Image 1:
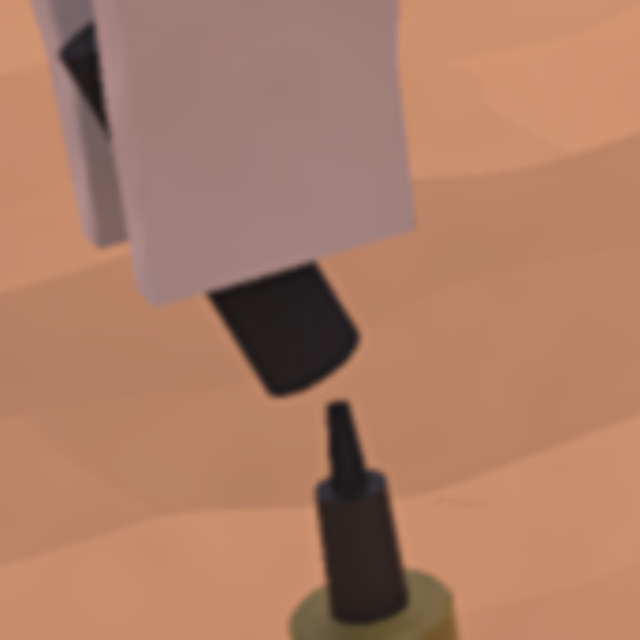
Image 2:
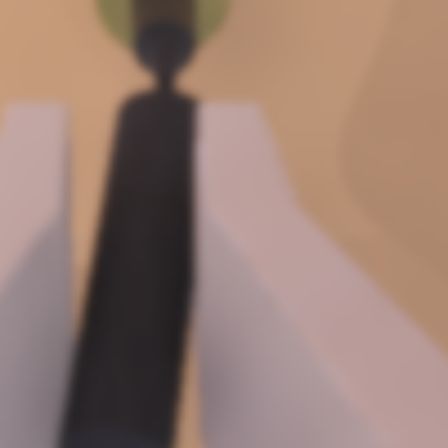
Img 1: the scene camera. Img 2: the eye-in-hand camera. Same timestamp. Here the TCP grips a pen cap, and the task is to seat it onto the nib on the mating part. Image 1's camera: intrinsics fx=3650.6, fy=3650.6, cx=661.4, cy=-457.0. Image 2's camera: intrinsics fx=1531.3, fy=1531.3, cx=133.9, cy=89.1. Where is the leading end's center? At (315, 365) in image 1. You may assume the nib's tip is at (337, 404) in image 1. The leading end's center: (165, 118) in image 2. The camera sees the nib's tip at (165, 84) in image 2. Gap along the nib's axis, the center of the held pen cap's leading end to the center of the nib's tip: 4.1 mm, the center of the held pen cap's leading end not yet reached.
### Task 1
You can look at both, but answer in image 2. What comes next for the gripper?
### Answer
Tilt the pen cap's back end 8.1° right and 19.5° closer to the camera, pivoting on its leading end. Shift the pen cap 1.4 mm closer to the camera. Then slide it straight on.
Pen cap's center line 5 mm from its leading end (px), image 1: (285, 317)
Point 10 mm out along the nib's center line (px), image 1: (320, 296)
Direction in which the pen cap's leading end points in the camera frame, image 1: [0.48, 0.85, 0.20]
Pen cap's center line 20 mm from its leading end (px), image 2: (138, 298)
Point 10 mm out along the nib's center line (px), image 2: (167, 138)
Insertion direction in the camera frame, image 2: [0.00, -0.48, 0.88]
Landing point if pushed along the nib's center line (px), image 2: (165, 97)
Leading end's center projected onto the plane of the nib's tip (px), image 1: (322, 409)
